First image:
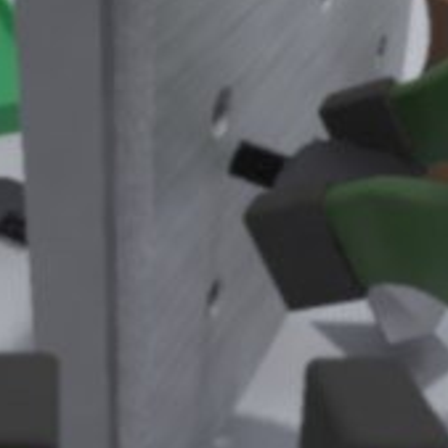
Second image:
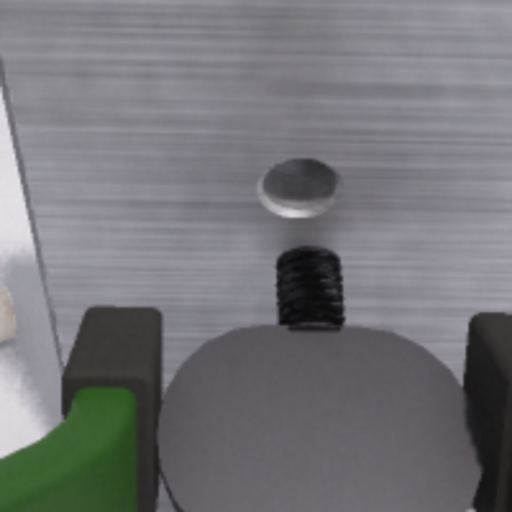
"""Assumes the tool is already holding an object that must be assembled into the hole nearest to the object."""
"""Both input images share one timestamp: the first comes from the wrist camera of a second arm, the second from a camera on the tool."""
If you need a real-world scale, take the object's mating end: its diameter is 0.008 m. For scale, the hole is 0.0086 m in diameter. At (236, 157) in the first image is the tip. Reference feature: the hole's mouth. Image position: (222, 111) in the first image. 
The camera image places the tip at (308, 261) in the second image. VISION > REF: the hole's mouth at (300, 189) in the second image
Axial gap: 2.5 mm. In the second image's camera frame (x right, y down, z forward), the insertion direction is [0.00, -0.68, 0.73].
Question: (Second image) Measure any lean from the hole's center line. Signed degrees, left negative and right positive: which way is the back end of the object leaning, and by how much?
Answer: -1.6°

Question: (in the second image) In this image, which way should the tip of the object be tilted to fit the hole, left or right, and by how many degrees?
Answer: Left, 1.6 degrees

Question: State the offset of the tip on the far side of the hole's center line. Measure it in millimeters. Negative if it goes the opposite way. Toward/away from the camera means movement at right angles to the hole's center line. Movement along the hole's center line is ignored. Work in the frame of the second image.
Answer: 10.0

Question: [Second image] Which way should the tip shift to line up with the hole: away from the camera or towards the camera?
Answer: towards

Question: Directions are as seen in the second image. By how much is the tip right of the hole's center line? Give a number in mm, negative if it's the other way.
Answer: 0.3

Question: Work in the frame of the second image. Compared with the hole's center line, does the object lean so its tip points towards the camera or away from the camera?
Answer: towards

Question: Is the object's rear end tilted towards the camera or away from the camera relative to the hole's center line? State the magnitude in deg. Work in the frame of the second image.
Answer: 8.9 degrees away
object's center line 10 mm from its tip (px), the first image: (286, 176)
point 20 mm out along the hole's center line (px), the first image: (329, 133)
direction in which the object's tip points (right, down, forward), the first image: [-0.87, -0.34, 0.36]
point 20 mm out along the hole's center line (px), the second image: (312, 340)
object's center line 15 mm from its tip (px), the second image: (314, 382)
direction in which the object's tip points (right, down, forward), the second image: [0.01, -0.79, 0.62]
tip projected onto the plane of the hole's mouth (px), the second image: (307, 244)
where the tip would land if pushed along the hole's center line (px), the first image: (223, 154)
